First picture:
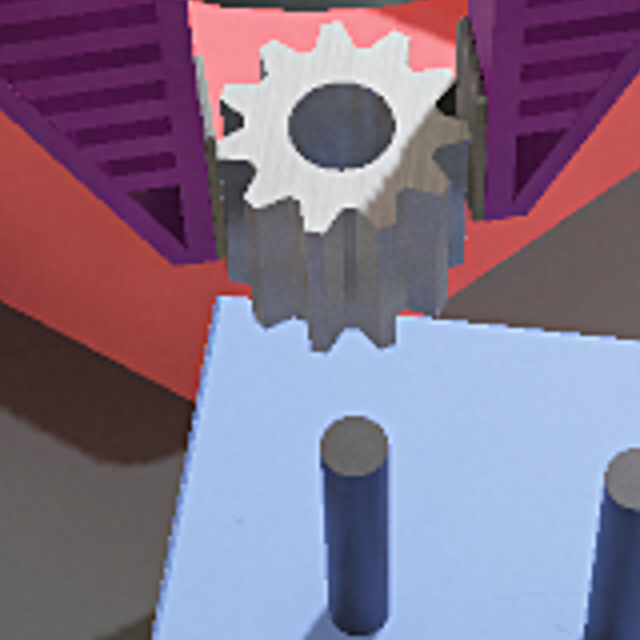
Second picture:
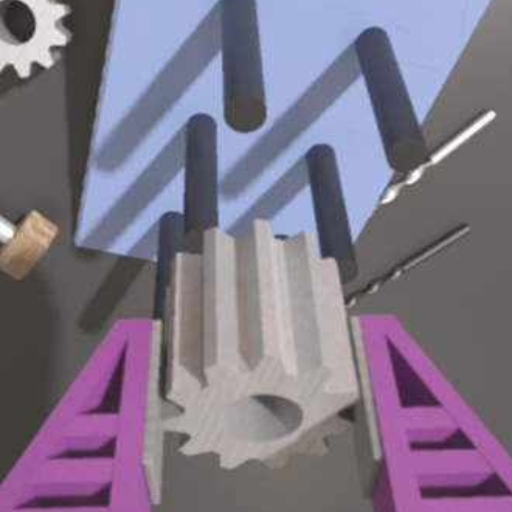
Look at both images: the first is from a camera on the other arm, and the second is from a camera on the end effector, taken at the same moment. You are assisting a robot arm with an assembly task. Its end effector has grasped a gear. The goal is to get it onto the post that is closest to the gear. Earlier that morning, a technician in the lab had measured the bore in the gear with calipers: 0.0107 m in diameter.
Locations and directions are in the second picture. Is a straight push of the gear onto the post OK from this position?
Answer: Yes. It's lined up and straight, so slide it straight on.
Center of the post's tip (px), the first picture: [354, 445]
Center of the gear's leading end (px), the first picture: [344, 251]
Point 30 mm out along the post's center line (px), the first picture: [350, 317]
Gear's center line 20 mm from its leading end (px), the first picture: [341, 145]
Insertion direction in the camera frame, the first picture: [0.07, 0.49, 0.87]
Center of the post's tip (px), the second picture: [245, 114]
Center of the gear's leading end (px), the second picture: [252, 285]
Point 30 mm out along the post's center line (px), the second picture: [251, 218]
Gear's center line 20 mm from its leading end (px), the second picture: [259, 396]
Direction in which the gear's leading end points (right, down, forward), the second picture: [-0.04, -0.75, 0.66]
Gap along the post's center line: 44.6 mm
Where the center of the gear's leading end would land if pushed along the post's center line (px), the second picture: [242, 116]
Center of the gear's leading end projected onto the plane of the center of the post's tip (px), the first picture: [351, 449]
